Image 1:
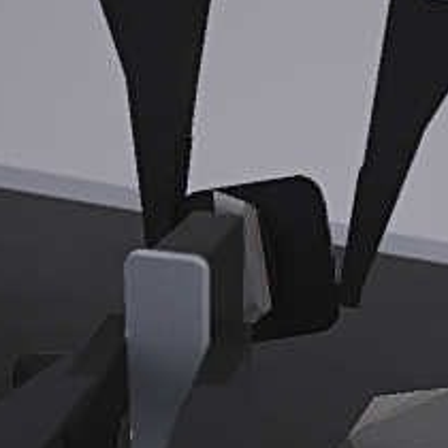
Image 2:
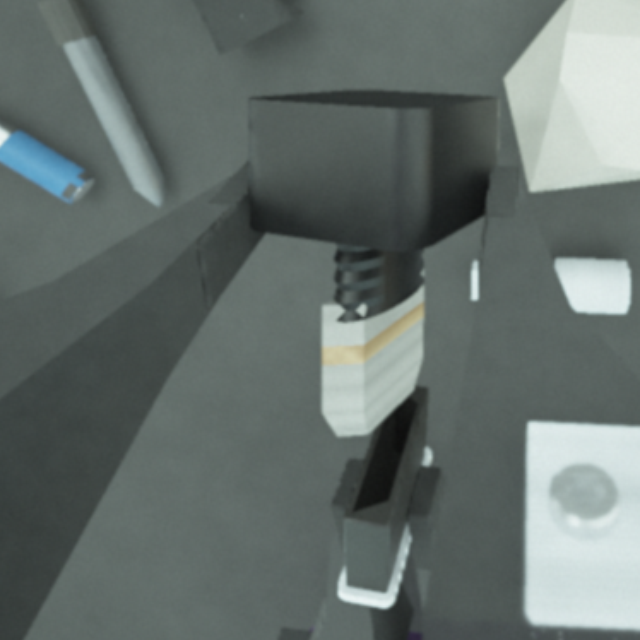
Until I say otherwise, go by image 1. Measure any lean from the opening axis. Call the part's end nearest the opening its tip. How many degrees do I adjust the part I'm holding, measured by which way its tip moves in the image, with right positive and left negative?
-7.9°
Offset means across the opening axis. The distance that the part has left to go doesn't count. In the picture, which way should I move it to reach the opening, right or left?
right
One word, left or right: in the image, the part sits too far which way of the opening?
left
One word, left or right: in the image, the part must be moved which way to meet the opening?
right
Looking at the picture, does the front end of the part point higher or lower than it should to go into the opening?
higher
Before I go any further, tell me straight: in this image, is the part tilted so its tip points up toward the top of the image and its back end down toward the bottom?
Yes
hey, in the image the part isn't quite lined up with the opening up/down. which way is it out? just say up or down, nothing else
up
